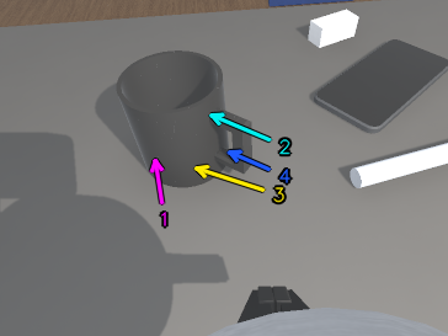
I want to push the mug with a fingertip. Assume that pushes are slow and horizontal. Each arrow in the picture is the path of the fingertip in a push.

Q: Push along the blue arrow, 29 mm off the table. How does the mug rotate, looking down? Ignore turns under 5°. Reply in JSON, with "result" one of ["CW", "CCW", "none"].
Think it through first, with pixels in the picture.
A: The push goes from (268, 169) to (229, 152).
In the picture, it goes mostly left.
The center of mass is at (186, 129).
The push's line passes through the center of mass.
Pushing left, through the center of mass, slides it with almost no turn.
Answer: {"result": "none"}
